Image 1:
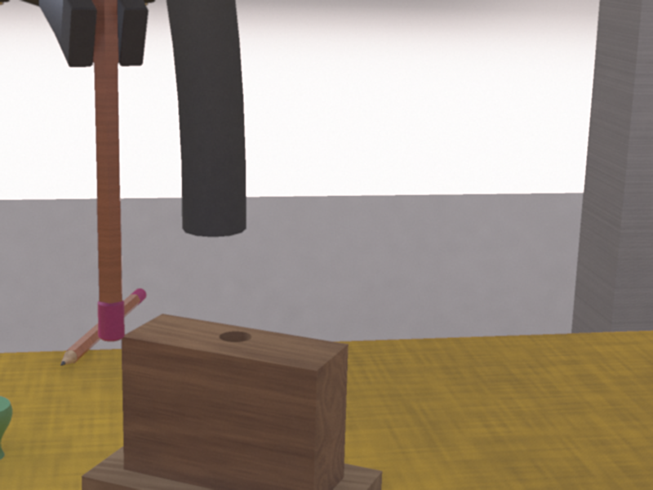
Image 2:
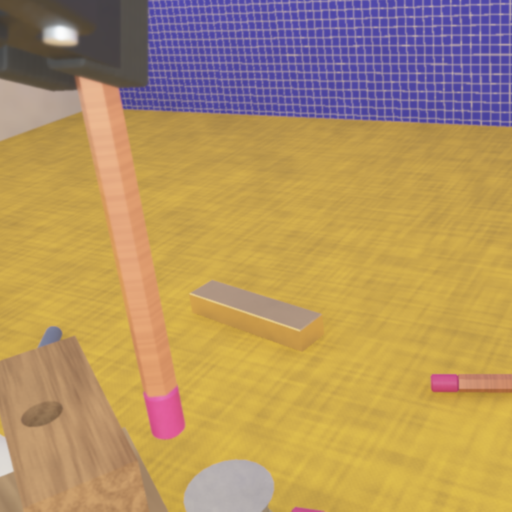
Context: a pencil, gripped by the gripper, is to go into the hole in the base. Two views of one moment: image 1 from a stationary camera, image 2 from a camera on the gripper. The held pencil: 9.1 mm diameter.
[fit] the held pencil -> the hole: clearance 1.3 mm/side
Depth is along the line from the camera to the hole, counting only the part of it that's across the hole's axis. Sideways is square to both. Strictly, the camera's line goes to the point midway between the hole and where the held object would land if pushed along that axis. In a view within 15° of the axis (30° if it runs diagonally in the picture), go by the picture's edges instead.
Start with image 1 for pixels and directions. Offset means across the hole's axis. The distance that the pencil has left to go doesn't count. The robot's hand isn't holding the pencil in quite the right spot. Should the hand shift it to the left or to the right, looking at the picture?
It should shift it to the right.

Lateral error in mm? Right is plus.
-43.1 mm

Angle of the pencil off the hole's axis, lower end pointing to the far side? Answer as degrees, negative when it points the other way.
0

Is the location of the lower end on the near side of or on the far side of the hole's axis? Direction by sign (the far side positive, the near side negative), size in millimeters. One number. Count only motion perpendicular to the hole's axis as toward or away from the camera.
-7.6

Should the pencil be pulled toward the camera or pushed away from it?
pushed
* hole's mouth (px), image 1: (235, 336)
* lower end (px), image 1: (111, 338)
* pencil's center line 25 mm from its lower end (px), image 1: (110, 268)
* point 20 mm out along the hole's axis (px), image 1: (235, 283)
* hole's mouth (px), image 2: (42, 413)
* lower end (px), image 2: (169, 430)
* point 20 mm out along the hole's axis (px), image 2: (25, 355)
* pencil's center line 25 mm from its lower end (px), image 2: (152, 351)
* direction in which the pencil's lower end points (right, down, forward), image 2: [0.10, 0.93, 0.36]
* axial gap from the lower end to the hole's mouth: 2.9 mm
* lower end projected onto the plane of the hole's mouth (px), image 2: (170, 439)
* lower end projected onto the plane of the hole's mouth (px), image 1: (111, 346)
